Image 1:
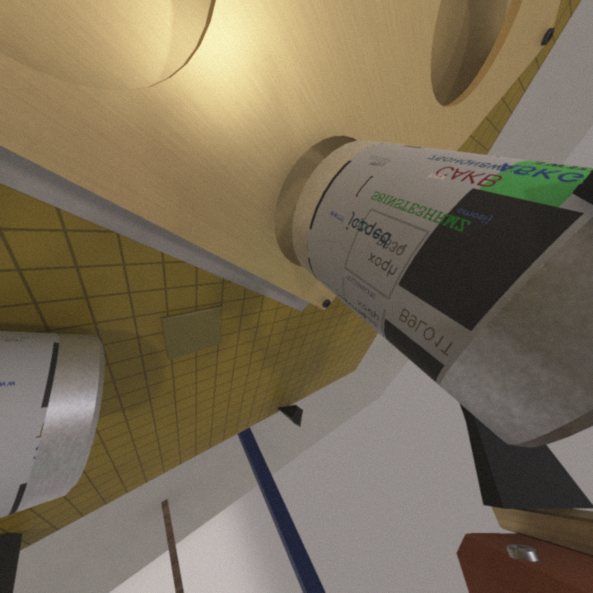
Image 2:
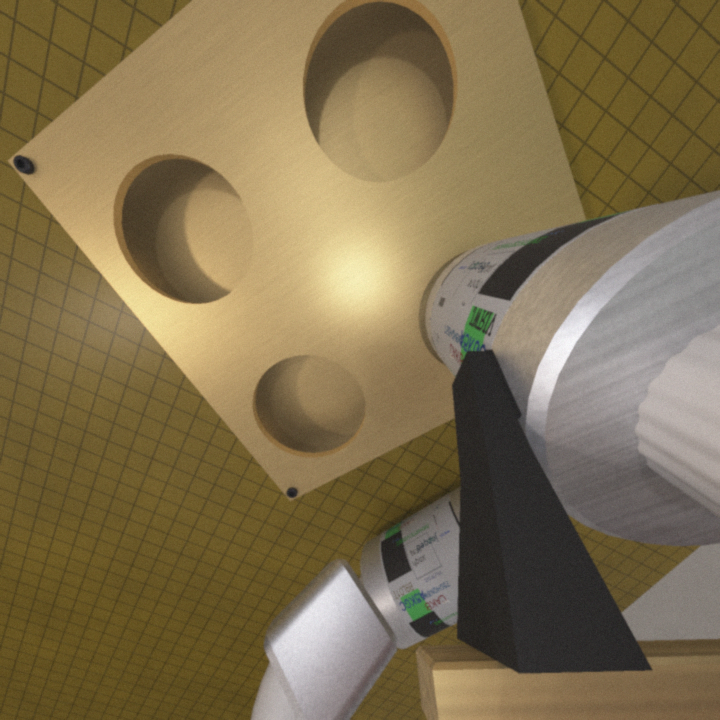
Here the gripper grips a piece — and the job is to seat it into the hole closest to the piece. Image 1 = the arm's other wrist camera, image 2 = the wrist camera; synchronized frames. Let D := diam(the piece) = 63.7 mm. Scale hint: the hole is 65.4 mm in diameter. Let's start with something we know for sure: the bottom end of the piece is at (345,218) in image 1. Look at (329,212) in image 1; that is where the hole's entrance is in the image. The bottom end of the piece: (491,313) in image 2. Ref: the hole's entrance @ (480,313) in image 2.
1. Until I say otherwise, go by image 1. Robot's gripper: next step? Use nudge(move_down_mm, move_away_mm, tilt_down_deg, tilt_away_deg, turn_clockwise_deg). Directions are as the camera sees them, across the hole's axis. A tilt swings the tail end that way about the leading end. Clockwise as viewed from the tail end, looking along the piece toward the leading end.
nudge(1.1, -1.3, 1, 3, 0)
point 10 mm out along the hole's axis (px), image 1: (342,219)
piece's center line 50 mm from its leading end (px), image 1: (440,264)
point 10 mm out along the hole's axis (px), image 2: (489,316)
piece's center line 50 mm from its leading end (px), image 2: (560,338)
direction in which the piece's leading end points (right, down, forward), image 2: [0.04, -0.32, 0.95]
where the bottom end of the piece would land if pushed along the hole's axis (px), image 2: (481,310)
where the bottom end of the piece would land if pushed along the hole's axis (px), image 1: (331,211)

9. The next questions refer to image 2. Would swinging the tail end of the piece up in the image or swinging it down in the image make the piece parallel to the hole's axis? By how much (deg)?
up, 2.7°

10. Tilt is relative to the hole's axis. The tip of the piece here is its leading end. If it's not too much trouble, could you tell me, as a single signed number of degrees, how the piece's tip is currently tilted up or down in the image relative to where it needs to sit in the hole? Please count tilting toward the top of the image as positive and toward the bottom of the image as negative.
+2.7°
